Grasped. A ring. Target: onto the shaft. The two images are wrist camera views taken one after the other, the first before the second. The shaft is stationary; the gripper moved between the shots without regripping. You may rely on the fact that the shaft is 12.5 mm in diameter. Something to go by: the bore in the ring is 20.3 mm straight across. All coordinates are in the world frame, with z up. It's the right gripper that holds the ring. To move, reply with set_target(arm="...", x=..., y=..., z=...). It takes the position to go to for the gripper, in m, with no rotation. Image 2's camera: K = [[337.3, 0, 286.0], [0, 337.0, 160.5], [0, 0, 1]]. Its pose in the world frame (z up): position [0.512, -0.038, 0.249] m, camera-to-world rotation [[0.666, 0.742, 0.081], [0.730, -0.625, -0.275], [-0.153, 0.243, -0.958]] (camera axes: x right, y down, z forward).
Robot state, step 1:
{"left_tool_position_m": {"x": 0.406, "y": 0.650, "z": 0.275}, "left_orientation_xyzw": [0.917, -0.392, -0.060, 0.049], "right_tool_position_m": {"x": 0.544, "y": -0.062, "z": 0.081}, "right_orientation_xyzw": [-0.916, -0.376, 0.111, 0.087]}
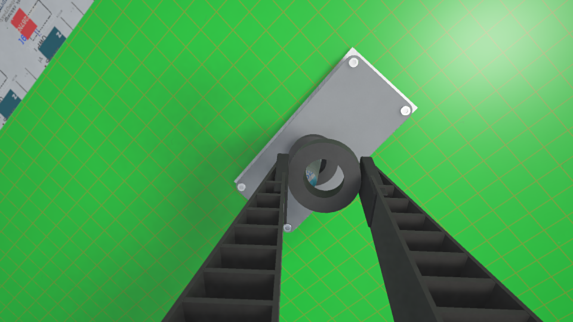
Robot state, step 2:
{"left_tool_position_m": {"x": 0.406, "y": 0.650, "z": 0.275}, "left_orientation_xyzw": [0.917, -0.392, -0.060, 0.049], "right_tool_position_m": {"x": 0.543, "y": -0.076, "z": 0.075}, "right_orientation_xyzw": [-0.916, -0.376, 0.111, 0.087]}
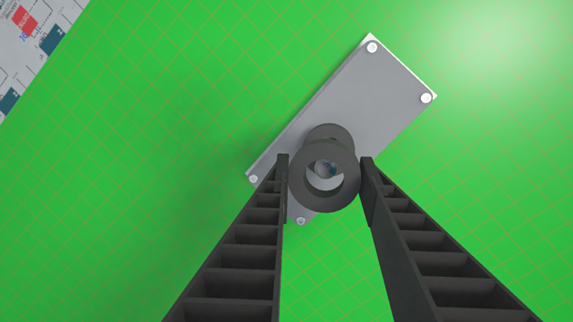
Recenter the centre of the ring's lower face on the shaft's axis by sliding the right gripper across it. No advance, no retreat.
set_target(arm="right", x=0.544, y=-0.077, z=0.075)
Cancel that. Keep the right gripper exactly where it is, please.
set_target(arm="right", x=0.543, y=-0.076, z=0.075)
